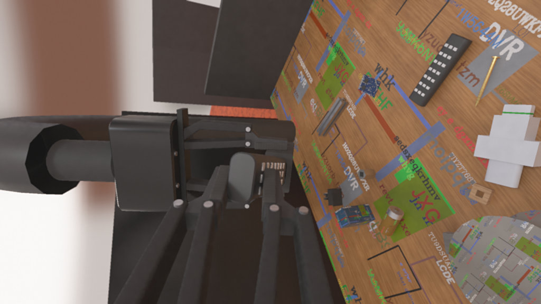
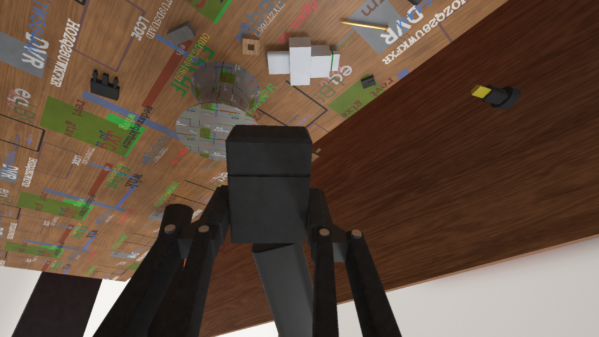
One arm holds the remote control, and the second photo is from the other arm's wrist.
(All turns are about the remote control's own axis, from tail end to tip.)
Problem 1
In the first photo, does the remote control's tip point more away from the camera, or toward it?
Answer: Away
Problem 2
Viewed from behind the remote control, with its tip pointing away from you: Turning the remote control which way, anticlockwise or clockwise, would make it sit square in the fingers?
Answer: Anticlockwise
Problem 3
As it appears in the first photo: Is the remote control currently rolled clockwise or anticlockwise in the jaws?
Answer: Clockwise
